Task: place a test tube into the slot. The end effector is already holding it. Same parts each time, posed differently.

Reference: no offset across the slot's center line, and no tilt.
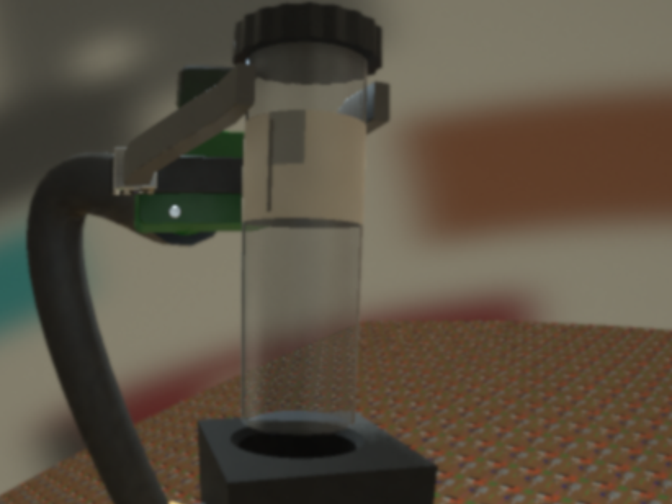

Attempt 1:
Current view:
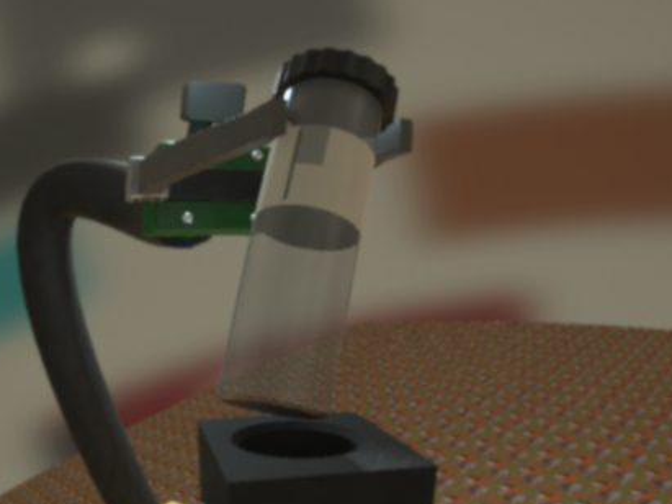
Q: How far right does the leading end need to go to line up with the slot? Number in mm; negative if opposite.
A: +6.6
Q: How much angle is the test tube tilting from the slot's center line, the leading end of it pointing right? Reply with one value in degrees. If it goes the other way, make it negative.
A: -9.5
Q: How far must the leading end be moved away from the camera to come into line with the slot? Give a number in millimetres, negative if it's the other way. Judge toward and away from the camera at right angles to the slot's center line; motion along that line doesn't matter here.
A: +0.4
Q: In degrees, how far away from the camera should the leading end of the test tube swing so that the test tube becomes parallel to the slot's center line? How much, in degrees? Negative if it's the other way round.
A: +19.5
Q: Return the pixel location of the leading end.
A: (272, 409)
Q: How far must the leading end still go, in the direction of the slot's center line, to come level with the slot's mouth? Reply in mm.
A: 7.4 mm

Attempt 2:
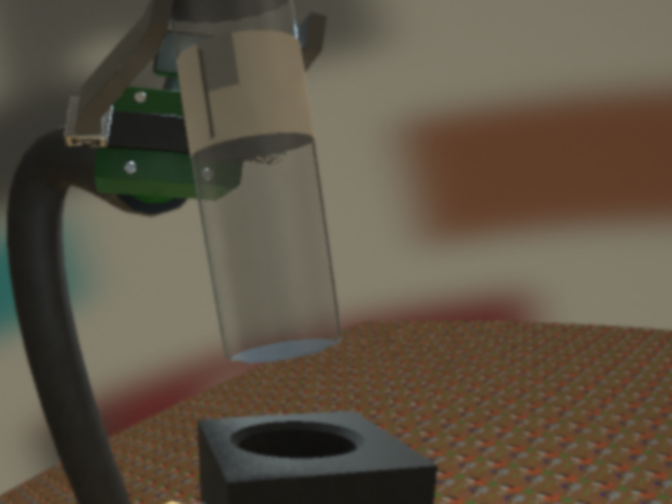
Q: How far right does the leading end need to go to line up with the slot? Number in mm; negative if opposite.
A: +3.8
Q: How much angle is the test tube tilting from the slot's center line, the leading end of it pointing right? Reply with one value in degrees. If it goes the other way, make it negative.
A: +9.5
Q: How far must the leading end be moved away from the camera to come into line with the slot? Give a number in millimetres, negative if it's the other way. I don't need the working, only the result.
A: +2.2
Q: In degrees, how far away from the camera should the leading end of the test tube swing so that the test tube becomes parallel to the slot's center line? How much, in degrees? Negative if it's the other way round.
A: -2.2
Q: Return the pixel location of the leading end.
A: (283, 350)
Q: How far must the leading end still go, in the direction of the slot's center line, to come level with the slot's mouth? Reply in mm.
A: 23.0 mm
